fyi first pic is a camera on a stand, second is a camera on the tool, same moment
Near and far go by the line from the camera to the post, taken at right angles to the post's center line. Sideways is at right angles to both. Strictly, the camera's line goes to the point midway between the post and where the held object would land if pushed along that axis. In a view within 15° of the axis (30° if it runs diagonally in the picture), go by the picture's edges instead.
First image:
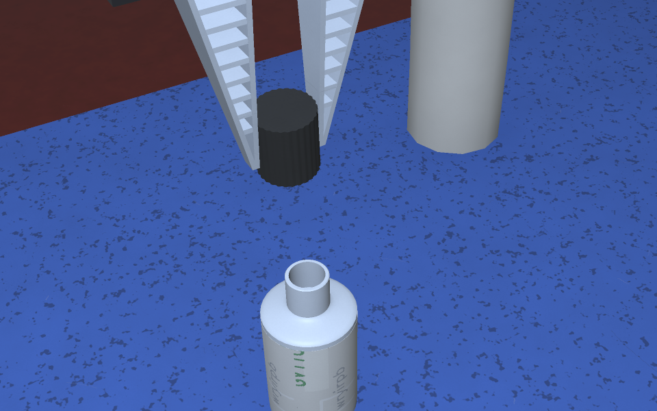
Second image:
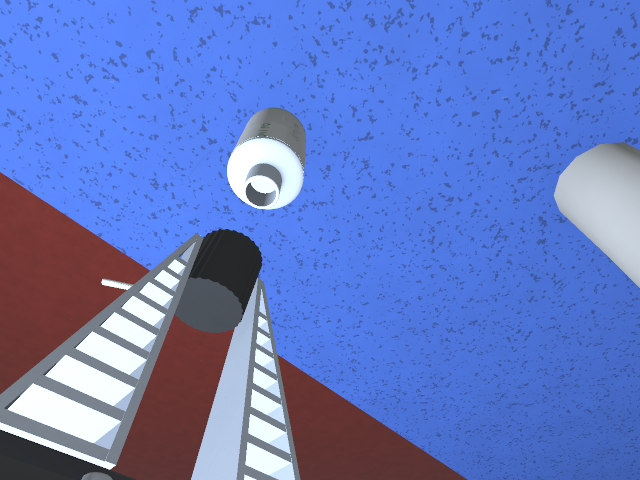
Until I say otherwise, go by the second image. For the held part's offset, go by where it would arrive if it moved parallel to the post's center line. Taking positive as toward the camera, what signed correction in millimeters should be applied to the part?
-3.0 mm

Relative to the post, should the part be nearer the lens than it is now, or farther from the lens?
Farther

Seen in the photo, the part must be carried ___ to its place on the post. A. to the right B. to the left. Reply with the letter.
A

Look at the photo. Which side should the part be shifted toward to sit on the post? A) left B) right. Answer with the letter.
B

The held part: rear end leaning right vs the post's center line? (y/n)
No

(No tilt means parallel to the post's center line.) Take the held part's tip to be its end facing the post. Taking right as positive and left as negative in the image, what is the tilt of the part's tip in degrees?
6°

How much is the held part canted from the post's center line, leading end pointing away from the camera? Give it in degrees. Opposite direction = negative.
-3

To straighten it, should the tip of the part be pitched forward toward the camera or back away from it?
The tip should be pitched back away from the camera.
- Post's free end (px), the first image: (307, 274)
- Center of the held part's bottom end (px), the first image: (288, 164)
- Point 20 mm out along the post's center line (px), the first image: (305, 244)
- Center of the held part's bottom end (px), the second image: (230, 256)
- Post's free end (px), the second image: (260, 193)
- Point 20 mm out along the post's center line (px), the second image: (256, 209)
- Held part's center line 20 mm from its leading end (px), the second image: (215, 287)
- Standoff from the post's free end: 69.0 mm
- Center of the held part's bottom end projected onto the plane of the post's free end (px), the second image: (253, 185)
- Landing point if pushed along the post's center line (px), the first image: (295, 278)

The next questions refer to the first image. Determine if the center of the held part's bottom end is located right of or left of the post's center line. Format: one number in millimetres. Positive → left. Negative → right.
5.6

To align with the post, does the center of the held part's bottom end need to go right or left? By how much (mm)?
5.6 mm right
